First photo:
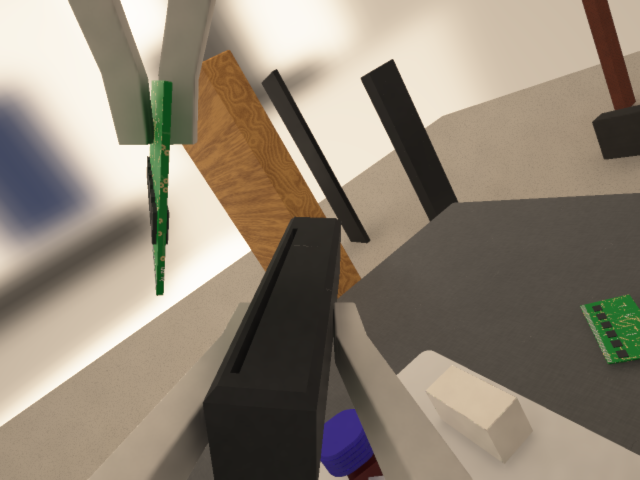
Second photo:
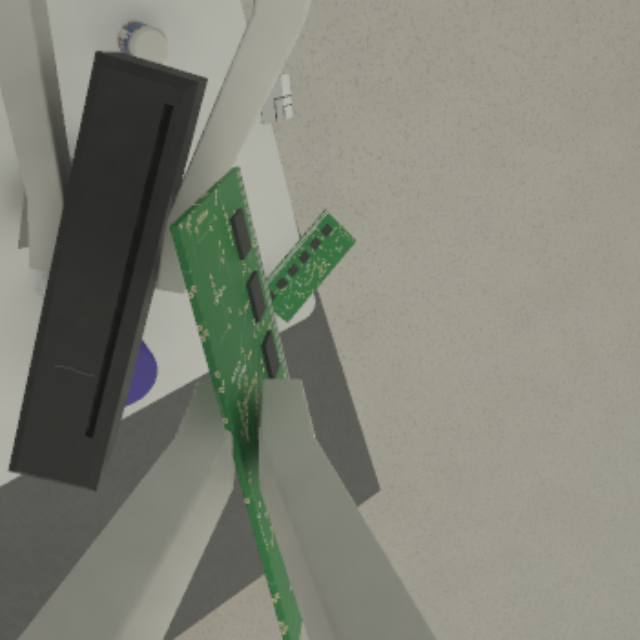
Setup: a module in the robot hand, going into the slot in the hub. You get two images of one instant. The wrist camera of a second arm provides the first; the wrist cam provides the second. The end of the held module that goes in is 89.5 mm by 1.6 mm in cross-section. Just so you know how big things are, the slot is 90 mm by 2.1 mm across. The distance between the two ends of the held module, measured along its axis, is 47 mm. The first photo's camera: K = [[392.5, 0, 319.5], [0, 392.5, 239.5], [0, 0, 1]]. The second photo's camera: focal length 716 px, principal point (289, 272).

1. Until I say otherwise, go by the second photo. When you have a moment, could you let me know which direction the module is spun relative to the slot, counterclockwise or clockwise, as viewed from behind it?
Counterclockwise

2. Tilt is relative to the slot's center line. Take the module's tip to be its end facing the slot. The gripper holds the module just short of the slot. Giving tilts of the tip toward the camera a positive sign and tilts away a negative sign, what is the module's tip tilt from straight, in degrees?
+5°

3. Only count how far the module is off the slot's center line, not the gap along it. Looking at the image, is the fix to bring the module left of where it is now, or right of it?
The fix is to bring it left.

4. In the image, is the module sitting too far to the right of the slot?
Yes

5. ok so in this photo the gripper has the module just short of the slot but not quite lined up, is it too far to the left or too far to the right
too far to the right

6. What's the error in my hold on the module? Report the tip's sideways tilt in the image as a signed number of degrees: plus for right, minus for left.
9°

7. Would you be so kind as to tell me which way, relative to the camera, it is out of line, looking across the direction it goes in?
Away from the camera

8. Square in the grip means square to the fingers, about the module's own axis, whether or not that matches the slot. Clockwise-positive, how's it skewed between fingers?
-12°
